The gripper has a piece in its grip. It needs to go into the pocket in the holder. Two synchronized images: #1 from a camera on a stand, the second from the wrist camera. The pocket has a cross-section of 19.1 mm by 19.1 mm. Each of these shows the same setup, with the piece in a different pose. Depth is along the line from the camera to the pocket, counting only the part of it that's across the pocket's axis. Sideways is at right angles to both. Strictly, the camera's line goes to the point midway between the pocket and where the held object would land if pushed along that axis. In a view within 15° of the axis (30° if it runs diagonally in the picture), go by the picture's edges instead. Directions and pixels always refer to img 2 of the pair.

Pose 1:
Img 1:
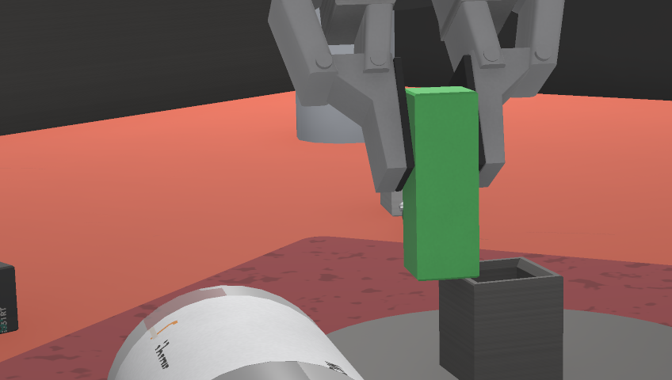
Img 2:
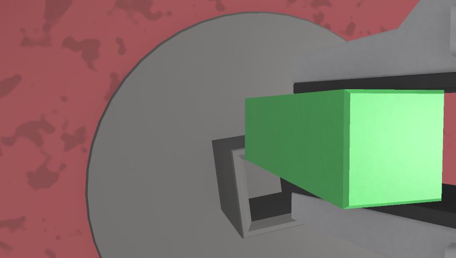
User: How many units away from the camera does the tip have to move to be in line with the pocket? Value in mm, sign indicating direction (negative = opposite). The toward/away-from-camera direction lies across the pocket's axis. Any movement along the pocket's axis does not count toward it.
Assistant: 8.9

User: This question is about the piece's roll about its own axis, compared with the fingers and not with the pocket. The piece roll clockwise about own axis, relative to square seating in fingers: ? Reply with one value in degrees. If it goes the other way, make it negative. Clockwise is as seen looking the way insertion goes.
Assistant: 0

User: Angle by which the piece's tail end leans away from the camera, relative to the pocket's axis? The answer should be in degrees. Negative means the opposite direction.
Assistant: 0

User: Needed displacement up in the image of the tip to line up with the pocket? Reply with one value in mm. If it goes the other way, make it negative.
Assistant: -15.5

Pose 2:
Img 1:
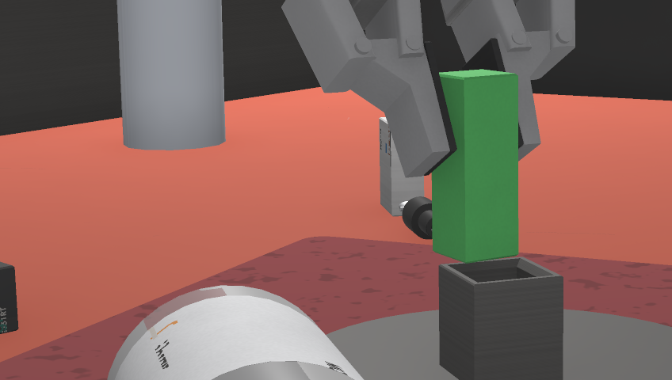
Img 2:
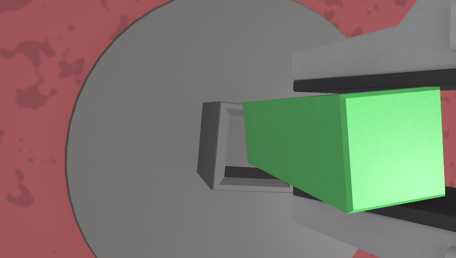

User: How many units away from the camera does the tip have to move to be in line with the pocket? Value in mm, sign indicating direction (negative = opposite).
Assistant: -1.2

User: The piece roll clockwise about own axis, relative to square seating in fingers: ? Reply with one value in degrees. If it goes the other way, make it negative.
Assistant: -5

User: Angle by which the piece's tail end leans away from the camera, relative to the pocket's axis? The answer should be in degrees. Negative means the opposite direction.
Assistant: 0

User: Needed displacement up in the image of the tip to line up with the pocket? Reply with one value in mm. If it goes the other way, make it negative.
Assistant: -6.8

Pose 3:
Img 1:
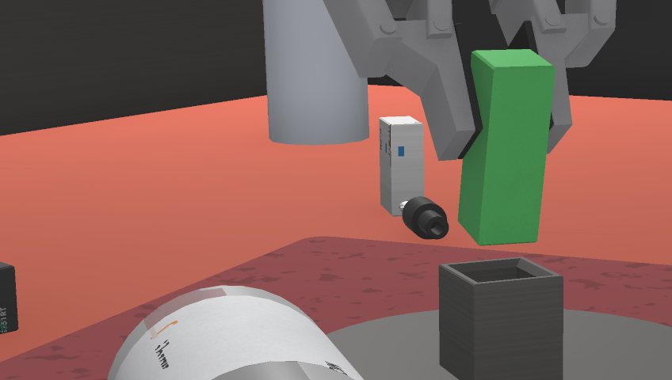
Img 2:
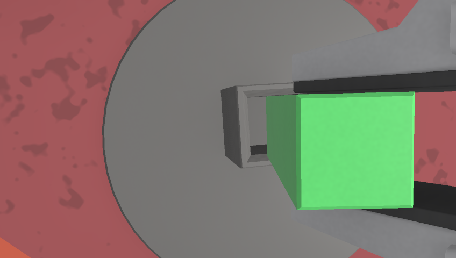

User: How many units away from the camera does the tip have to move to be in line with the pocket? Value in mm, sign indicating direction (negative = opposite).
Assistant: -1.7

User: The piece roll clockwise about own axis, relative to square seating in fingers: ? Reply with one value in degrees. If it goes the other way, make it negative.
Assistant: -1

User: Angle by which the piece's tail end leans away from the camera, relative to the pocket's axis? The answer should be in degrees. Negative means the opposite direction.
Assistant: -11

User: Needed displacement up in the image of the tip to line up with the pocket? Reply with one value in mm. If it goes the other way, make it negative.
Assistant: -0.5
